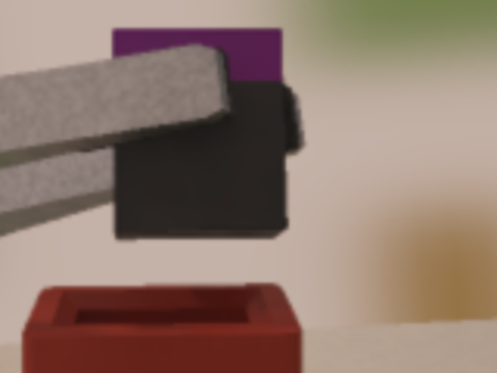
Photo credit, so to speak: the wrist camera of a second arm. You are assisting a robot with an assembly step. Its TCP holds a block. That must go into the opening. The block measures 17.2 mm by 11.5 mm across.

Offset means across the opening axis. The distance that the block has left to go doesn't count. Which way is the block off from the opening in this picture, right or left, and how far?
Right, 3.8 mm

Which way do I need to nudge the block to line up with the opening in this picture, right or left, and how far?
Left, 3.8 mm

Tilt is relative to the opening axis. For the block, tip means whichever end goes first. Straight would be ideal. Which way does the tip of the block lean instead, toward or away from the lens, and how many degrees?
Toward the lens, 14°
